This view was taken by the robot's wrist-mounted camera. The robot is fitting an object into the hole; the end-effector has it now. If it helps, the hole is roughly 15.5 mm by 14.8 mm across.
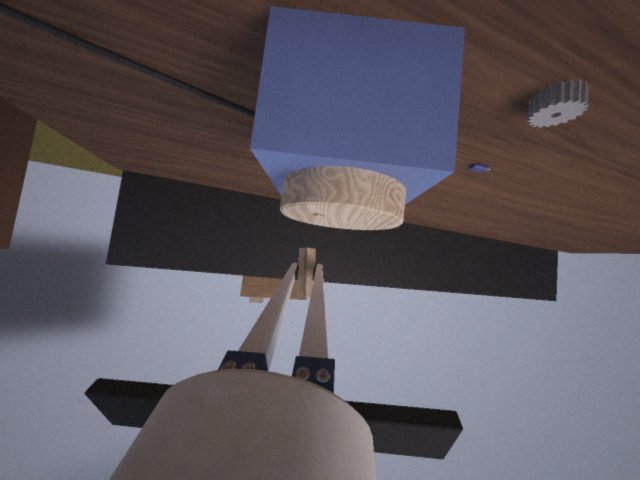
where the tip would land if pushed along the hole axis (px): [311, 213]
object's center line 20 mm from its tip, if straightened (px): [304, 275]
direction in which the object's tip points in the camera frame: [0.03, -0.99, 0.15]
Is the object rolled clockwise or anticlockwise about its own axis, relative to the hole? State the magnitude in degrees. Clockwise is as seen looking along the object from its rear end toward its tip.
Hard to tell from this view: somewhere between 23.0° clockwise and 6.0° anticlockwise. A closer look or another angle would help.
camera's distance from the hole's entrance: 17.9 cm
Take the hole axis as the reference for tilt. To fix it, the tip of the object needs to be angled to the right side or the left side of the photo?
It needs to be angled to the right side.
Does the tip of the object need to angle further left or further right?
Further right
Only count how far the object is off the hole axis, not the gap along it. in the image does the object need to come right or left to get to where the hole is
right
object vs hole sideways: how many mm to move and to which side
5.2 mm, right
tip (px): [307, 248]
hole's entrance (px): [318, 214]
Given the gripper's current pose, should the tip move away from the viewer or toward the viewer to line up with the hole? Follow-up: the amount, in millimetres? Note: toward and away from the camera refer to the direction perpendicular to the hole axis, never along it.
Unclear from this view: somewhere between 13.0 mm toward and 5.0 mm away. I'd look again from closer, or from another side.
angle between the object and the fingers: 52.3°
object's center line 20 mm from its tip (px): [306, 275]
